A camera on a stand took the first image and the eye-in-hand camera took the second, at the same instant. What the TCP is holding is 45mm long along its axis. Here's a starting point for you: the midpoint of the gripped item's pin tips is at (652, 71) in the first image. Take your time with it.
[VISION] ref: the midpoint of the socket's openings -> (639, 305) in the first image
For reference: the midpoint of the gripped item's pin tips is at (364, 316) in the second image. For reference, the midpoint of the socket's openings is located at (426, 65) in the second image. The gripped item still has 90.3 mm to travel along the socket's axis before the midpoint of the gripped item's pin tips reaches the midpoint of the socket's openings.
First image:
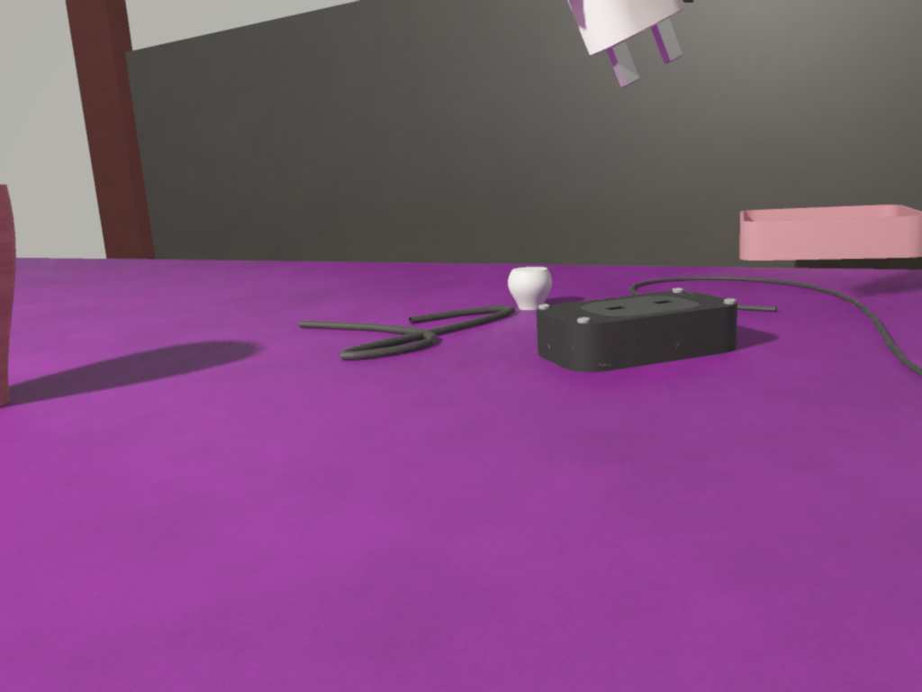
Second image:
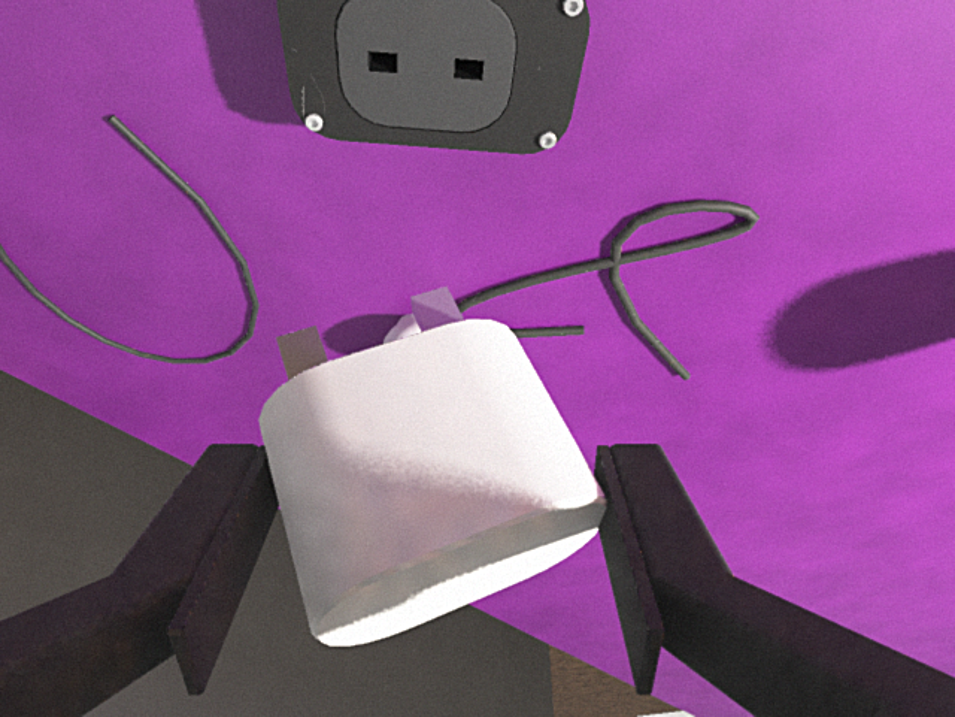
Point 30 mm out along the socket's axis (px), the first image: (638, 231)
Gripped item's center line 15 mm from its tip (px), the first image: (637, 33)
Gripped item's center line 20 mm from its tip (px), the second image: (404, 415)
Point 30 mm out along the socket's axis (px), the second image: (419, 130)
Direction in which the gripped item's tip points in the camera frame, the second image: [-0.38, -0.75, 0.53]
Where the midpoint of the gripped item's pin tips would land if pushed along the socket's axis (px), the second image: (404, 54)
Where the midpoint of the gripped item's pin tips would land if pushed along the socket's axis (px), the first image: (654, 304)

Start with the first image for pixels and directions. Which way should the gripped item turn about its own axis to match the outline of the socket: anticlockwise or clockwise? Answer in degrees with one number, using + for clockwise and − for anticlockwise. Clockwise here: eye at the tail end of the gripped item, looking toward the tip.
+5

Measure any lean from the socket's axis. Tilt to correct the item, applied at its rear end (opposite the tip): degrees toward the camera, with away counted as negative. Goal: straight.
-11°

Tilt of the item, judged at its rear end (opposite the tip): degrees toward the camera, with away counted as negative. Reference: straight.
11°

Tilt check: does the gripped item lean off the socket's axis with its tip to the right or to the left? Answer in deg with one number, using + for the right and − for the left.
+20

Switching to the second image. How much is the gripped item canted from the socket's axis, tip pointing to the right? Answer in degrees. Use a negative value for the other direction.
-23

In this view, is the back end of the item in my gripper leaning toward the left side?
No
